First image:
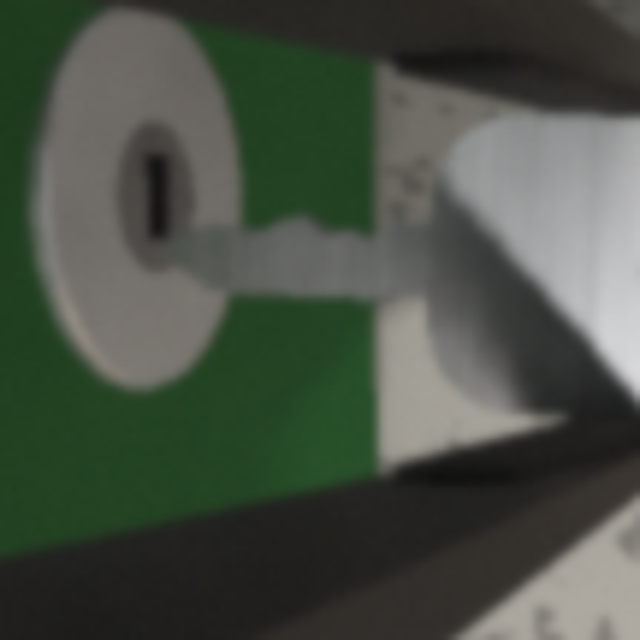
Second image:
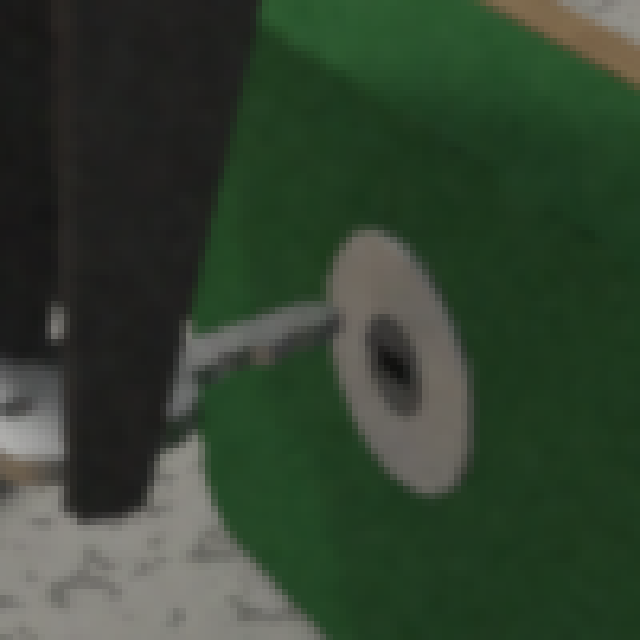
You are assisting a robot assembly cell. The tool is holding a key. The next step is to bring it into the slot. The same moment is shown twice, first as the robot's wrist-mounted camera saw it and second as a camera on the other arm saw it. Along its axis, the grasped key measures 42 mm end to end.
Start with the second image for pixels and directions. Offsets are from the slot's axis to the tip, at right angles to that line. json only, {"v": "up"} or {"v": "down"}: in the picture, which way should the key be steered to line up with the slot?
{"v": "down"}
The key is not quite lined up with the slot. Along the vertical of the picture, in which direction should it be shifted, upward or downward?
Downward
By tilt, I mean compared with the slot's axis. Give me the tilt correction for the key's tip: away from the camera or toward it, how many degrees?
Away from the camera, 4°
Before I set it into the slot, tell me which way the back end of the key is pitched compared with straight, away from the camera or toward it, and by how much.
Away from the camera by 4°
